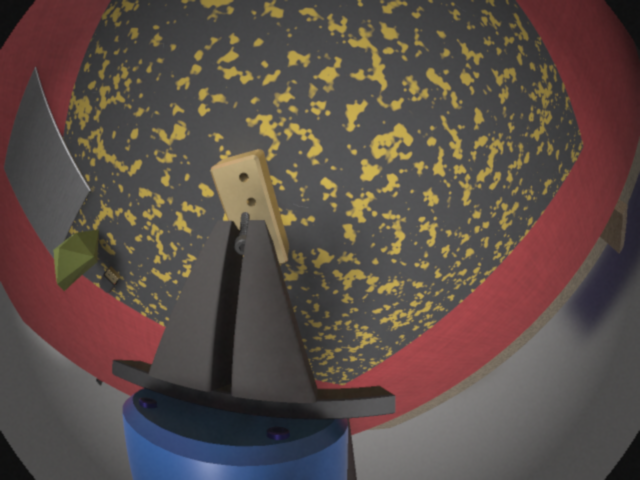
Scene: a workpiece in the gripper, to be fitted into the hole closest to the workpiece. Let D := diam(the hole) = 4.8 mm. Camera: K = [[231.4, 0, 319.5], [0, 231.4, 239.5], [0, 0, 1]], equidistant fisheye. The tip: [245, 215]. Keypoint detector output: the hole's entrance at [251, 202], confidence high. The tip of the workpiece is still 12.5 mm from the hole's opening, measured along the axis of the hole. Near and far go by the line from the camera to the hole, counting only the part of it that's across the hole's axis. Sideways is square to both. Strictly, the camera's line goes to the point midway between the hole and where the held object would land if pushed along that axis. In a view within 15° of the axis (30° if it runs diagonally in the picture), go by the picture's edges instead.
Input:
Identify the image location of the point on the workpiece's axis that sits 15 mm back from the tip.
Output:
[244, 232]
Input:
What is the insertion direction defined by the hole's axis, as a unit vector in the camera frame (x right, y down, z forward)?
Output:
[-0.07, -0.53, 0.85]
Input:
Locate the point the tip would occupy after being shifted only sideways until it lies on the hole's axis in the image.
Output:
[245, 213]
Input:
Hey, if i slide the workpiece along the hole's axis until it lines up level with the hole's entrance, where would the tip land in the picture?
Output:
[251, 204]
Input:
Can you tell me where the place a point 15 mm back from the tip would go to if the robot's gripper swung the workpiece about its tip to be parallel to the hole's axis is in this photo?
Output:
[236, 233]
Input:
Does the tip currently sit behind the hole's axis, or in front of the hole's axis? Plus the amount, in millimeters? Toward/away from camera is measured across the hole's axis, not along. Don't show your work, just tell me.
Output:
Behind, 1.2 mm
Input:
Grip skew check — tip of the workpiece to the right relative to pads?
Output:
No
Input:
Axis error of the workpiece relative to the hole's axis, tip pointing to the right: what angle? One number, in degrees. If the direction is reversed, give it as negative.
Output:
-9
